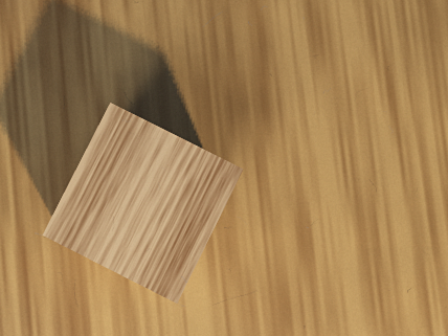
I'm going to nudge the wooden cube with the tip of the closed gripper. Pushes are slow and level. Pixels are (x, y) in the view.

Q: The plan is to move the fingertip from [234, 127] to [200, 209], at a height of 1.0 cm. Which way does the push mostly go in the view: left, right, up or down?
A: down

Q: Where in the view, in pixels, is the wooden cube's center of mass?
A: [140, 204]

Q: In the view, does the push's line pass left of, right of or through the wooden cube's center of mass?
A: Right of it

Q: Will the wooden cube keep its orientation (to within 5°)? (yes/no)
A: no
